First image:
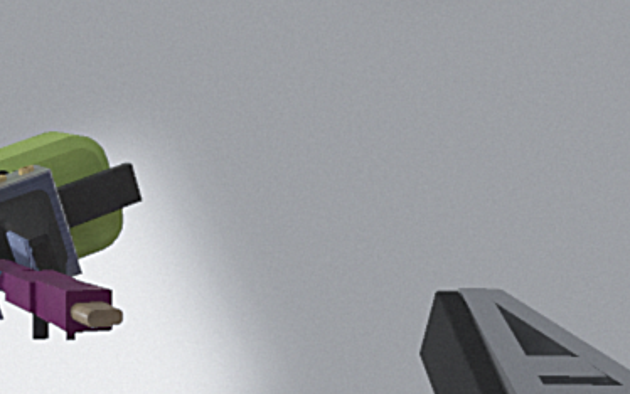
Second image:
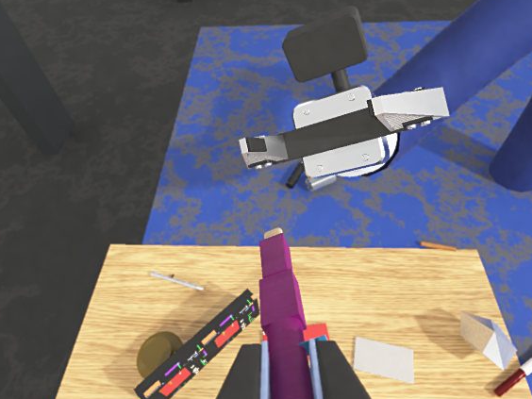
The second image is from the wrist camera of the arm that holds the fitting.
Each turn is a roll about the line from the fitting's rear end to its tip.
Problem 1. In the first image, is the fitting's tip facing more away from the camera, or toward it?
Toward
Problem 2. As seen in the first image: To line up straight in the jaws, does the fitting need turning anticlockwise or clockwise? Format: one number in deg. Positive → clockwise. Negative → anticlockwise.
-19
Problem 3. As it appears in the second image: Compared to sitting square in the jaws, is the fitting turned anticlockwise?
Yes
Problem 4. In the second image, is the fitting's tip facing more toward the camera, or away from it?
Away
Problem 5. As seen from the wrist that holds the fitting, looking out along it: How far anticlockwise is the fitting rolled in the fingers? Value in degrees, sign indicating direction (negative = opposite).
19
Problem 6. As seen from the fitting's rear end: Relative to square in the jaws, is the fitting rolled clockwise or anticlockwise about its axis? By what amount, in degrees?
Anticlockwise, 19 degrees
